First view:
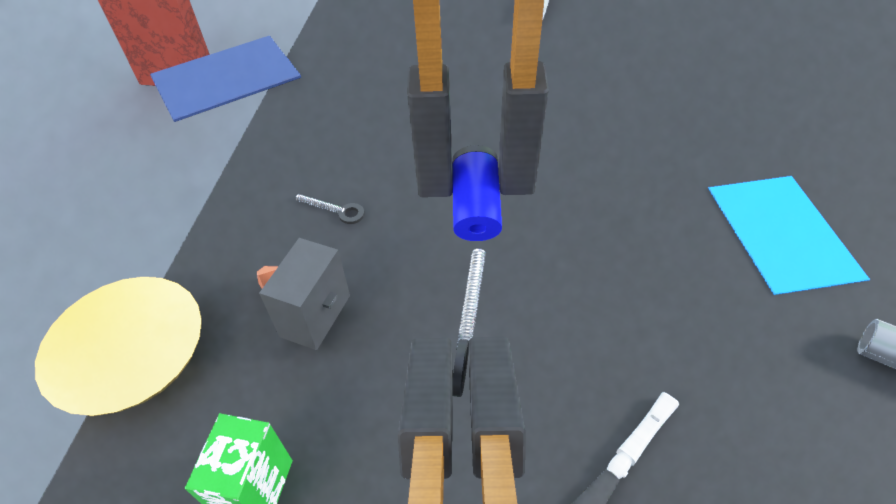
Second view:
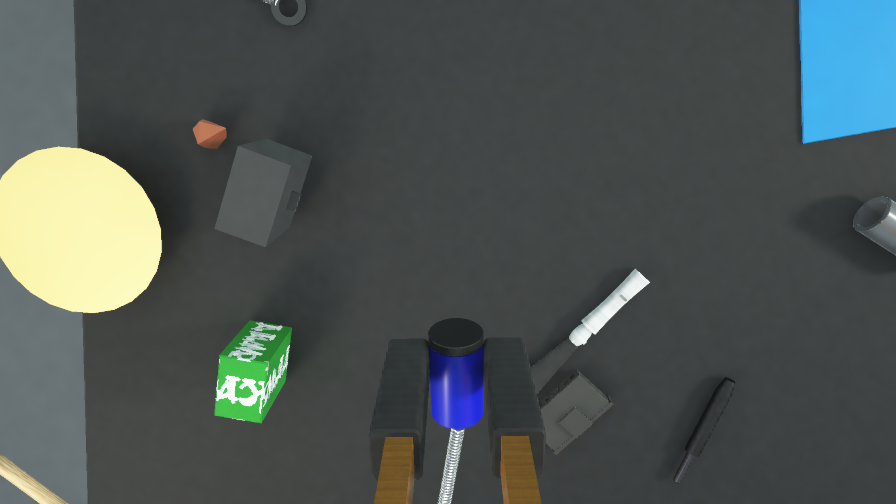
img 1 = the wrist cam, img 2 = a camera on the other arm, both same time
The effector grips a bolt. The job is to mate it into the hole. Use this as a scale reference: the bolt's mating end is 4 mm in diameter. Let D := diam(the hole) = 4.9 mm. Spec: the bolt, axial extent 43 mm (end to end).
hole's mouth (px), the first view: [477, 229]
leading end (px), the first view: [479, 252]
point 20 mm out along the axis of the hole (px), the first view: [480, 292]
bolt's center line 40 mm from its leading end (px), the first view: [458, 384]
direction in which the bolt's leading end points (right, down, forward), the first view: [0.16, -0.83, 0.53]
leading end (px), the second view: [458, 426]
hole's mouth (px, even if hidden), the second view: [457, 410]
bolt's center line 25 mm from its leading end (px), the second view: [445, 496]
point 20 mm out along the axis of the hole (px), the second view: [458, 466]
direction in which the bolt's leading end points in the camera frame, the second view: [0.14, -0.92, -0.36]
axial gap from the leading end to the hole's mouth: 6.8 mm
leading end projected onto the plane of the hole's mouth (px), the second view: [458, 407]
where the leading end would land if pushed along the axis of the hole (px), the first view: [478, 231]
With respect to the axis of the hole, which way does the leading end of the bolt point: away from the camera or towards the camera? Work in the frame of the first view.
away
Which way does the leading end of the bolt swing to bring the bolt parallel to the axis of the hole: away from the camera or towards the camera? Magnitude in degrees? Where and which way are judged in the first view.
towards, 5.0°
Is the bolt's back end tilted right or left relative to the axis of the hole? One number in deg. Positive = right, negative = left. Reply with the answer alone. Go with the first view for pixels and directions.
-9.4
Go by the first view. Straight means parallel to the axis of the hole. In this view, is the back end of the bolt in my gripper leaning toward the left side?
Yes
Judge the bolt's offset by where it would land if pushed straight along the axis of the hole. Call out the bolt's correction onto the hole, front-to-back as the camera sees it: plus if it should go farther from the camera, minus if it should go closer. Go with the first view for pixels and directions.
-1.5 mm
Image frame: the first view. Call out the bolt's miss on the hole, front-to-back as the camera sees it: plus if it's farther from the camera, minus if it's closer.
+1.5 mm
